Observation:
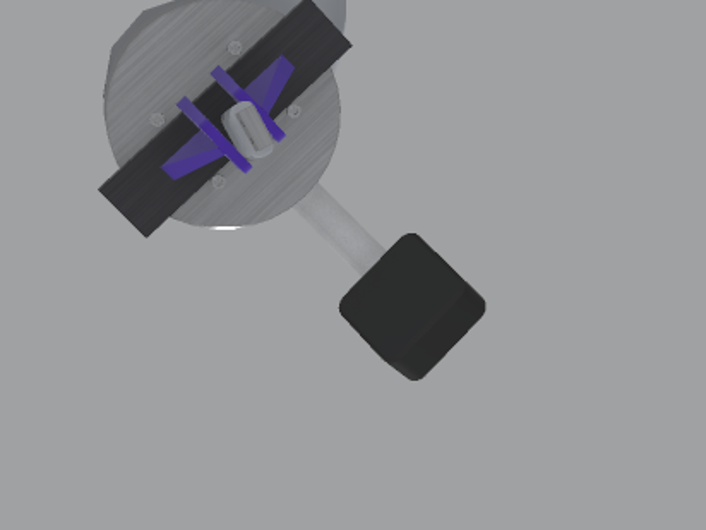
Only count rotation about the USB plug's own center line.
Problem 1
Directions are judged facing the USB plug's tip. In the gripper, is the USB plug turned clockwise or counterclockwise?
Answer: Clockwise
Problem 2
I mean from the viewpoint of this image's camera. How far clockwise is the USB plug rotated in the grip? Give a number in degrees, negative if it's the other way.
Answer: 15
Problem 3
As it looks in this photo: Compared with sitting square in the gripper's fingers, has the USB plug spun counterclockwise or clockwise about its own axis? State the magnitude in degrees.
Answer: 15° clockwise
